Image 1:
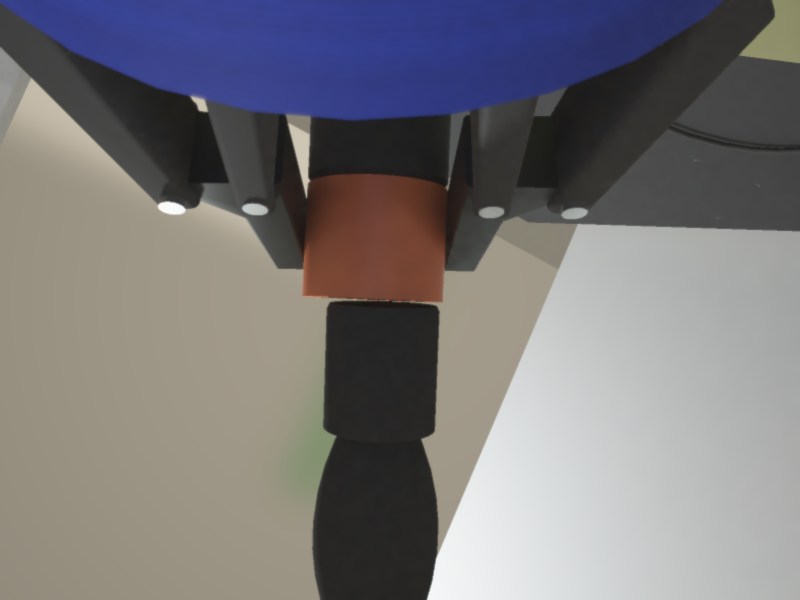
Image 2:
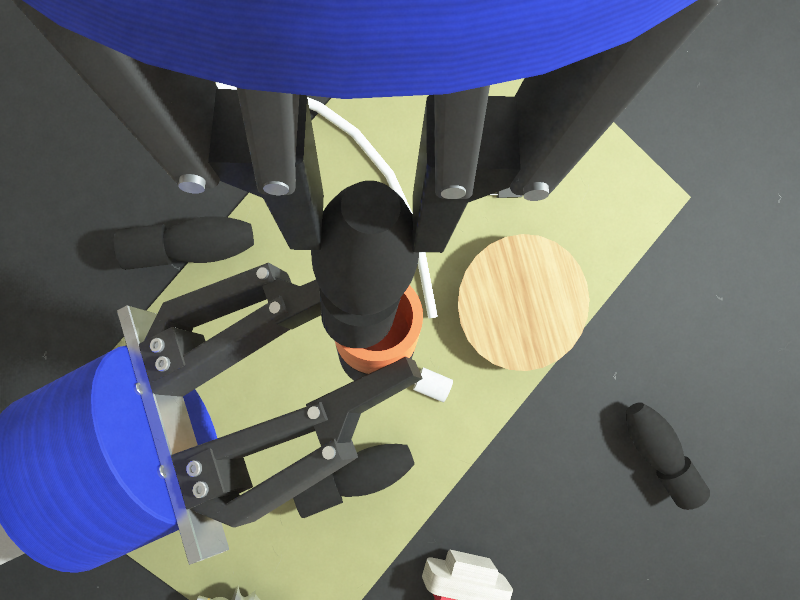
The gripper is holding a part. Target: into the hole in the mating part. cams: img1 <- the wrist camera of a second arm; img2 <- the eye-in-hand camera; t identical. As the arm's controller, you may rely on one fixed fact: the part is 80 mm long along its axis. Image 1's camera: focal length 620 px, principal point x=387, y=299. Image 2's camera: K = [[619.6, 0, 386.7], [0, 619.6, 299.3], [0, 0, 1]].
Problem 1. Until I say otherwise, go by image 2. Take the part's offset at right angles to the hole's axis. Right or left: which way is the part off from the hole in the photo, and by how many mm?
Left, 7 mm

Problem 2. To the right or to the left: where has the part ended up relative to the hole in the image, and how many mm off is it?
To the left, 7 mm

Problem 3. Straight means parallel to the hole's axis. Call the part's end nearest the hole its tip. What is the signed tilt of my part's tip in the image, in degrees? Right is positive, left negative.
-3°

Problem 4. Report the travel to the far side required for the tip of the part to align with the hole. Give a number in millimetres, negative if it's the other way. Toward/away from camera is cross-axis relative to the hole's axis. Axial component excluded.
0

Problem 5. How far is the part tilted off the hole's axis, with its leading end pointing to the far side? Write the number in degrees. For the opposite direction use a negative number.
-2

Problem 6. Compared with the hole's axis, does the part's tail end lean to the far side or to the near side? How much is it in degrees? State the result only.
2° to the far side
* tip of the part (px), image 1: x=383, y=304
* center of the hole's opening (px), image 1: x=372, y=299
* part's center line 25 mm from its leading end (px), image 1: x=379, y=414
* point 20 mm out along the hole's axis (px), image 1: x=368, y=385
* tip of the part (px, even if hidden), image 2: x=357, y=314
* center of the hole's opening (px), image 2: x=376, y=315
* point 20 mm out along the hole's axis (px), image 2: x=377, y=298
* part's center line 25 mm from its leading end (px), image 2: x=360, y=289
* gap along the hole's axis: 1 mm
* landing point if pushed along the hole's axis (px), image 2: x=357, y=315
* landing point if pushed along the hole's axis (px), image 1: x=383, y=299

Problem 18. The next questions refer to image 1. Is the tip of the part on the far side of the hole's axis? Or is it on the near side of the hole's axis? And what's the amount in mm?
6 mm to the near side
